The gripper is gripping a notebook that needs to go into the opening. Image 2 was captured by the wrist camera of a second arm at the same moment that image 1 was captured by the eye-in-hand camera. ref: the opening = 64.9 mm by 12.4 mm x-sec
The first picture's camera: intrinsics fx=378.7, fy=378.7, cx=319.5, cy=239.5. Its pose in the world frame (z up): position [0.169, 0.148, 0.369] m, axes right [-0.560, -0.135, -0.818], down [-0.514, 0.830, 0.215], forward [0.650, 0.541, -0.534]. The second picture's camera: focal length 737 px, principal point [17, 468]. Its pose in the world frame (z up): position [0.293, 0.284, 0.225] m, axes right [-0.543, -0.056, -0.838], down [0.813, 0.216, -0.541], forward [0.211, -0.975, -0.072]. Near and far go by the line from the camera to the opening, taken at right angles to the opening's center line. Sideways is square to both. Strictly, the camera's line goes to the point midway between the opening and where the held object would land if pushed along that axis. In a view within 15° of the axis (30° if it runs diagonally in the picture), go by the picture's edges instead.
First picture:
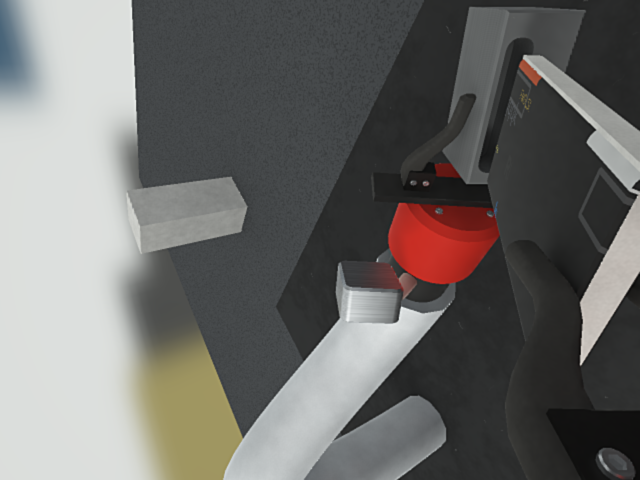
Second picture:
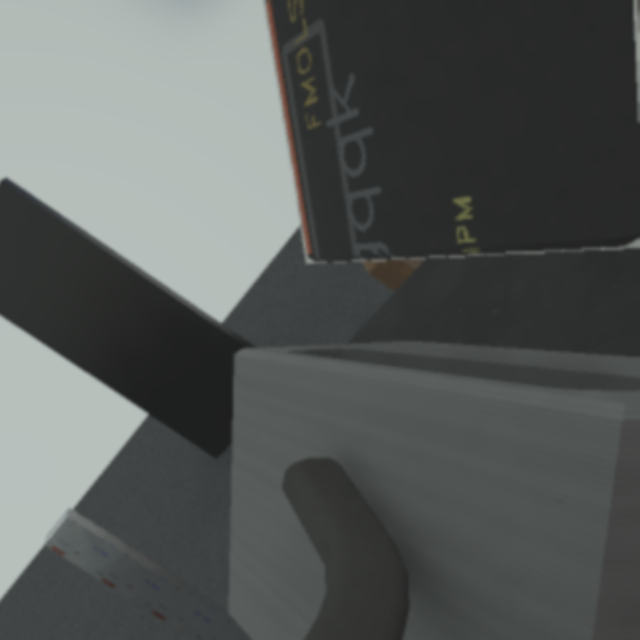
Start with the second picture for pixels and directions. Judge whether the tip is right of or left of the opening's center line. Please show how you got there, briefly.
Tip at [451, 249], opening at [428, 363]
Gap along the axis ≈ 13.8 mm
Pushed straight in, it lands at [442, 365]
Its miss has a component of 14.3 px right
Scale that way ≈ 9.02 px/mm
Offset = 14.3 / 9.02 = 1.6 mm
=> right
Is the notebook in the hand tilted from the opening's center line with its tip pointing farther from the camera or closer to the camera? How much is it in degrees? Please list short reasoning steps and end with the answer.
If it were straight, the notebook would be seen about 92° from end-on
It's seen about 83° from end-on
Its tail end leans 92 - 83 = 9° closer to the camera, so its tip points farther from the camera
=> 9 deg farther
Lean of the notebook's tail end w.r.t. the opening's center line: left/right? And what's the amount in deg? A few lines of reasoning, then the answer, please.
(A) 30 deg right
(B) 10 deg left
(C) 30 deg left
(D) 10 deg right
Tip at [451, 249]
20 mm back along its center line: [431, 72]
If it were straight, that would be at [466, 68]
The difference has a component of 35.6 px left
At about 10.26 px/mm, that's 35.6 / 10.26 = 3.5 mm
Its tail end leans asin(3.5 / 20) = 10° that way, so its tip points right
=> B
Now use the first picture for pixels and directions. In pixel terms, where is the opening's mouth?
[503, 111]
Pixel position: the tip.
[511, 127]
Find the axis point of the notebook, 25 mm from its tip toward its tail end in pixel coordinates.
[521, 146]
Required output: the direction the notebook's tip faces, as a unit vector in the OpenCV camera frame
[0.25, -0.56, 0.79]
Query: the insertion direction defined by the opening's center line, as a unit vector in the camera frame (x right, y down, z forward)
[0.01, -0.54, 0.84]
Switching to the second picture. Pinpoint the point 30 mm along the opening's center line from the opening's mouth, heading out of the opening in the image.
[447, 112]
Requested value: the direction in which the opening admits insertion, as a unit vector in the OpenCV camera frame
[0.04, 0.98, 0.21]
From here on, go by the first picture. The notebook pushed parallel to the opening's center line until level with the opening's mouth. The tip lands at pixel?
[500, 119]
